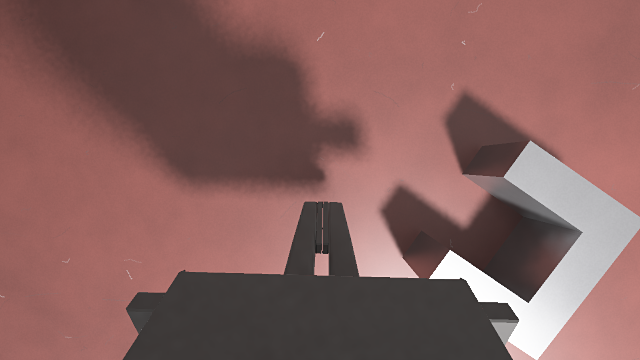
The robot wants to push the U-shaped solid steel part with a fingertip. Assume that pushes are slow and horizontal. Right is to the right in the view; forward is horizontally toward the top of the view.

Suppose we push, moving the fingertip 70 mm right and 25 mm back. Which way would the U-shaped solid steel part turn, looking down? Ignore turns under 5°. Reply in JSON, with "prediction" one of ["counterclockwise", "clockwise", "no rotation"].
{"prediction": "counterclockwise"}

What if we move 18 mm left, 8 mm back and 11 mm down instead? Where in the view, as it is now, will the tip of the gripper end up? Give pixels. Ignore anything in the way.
[289, 217]

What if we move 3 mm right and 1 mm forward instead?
[328, 204]

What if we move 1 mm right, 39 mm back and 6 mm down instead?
[325, 279]
